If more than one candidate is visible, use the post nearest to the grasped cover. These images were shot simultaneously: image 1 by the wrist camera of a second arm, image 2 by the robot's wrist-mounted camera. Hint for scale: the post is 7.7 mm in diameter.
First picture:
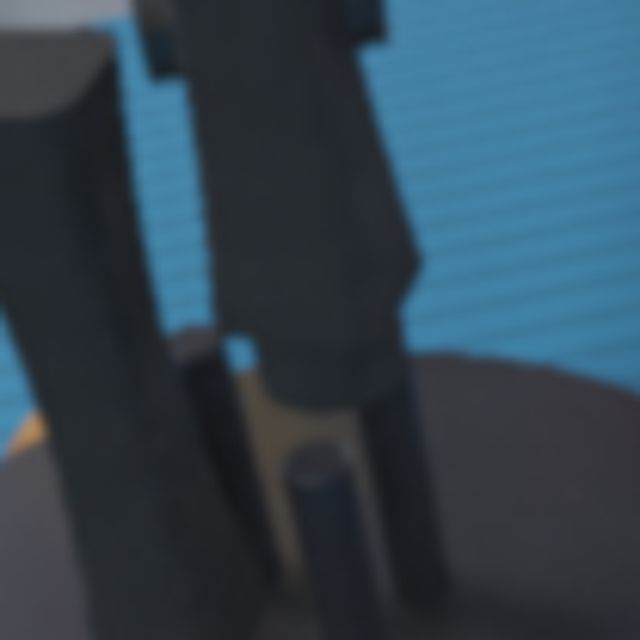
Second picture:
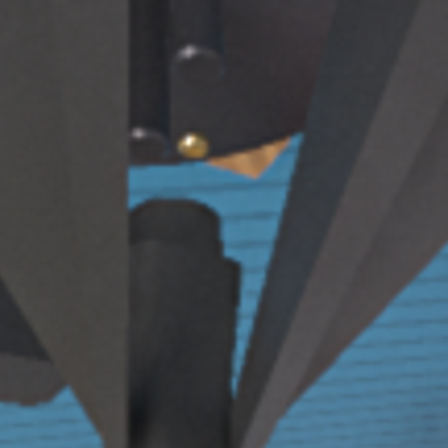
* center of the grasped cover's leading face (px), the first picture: [335, 369]
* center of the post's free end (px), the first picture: [314, 457]
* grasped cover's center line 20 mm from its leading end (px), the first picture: [298, 195]
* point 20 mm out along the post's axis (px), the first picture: [276, 296]
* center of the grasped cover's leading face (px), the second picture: [174, 221]
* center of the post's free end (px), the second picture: [146, 148]
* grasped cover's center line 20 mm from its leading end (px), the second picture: [176, 335]
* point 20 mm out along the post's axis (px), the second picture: [147, 258]
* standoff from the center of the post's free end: 11.8 mm
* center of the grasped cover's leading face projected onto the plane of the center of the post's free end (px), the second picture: [173, 158]
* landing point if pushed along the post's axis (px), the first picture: [355, 462]

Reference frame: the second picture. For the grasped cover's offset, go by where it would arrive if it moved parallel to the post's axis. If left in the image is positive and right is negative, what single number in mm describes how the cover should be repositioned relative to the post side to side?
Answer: +4.3 mm

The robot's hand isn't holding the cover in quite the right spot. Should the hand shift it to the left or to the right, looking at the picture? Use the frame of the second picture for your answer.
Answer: It should shift it to the left.

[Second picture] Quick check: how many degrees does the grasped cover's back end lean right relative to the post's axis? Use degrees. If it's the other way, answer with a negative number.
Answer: 0

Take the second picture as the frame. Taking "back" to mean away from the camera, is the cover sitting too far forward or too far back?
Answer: too far back

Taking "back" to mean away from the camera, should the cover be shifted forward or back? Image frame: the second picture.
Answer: forward

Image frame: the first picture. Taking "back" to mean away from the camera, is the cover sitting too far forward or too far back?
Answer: too far forward
